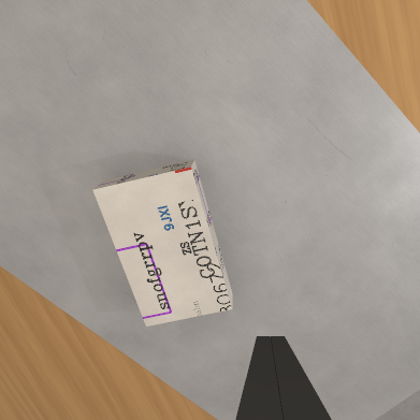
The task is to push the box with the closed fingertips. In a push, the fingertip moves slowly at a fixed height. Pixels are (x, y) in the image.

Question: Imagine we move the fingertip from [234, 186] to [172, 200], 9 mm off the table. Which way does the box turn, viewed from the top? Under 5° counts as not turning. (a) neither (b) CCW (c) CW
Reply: b

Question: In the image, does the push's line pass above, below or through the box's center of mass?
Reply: Above it

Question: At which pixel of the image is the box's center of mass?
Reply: [169, 246]
